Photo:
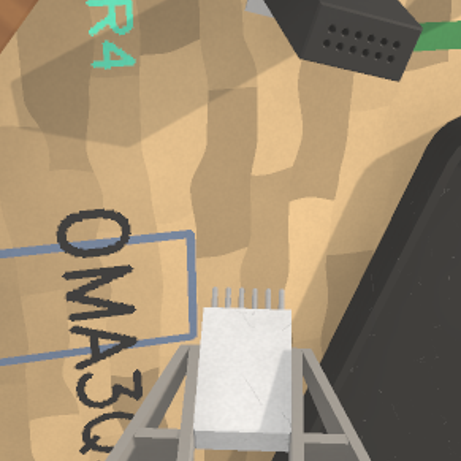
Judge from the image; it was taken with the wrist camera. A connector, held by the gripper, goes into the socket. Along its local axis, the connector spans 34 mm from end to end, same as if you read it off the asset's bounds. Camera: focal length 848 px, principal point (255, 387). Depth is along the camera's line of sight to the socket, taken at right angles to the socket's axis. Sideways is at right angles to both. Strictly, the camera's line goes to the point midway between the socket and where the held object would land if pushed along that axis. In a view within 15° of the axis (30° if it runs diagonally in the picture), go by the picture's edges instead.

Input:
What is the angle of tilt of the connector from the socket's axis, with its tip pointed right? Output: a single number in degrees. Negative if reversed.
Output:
16
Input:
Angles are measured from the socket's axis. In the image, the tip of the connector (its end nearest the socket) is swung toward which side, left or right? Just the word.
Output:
right
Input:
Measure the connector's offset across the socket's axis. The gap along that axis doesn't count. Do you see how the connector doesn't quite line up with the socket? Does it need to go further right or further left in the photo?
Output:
It needs to go further right.
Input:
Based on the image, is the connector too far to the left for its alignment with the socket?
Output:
Yes
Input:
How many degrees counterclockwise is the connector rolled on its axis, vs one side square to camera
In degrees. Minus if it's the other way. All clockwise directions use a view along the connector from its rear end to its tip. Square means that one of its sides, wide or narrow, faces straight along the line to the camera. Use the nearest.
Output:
1
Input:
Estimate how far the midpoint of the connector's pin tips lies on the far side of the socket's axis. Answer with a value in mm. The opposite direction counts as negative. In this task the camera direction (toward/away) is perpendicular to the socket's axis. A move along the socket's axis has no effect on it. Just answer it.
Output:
27
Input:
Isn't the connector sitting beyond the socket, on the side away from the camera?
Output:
Yes
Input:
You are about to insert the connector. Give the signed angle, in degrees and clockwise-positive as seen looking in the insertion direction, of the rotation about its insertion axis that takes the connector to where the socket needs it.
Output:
+18°
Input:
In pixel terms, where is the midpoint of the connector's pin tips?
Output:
(248, 294)
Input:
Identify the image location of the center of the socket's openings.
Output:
(362, 44)
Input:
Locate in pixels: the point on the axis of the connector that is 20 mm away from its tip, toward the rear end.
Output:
(244, 375)
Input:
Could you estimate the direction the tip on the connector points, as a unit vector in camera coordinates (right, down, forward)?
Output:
[0.03, -0.79, 0.61]
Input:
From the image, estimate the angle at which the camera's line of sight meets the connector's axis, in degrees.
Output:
46
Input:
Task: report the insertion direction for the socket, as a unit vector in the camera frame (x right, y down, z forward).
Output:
[-0.23, -0.70, 0.68]
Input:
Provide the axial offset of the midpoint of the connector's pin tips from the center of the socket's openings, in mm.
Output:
14
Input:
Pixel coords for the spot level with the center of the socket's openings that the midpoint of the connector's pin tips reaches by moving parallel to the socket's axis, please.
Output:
(233, 253)
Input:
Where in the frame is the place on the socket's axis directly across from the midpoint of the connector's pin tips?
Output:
(388, 79)
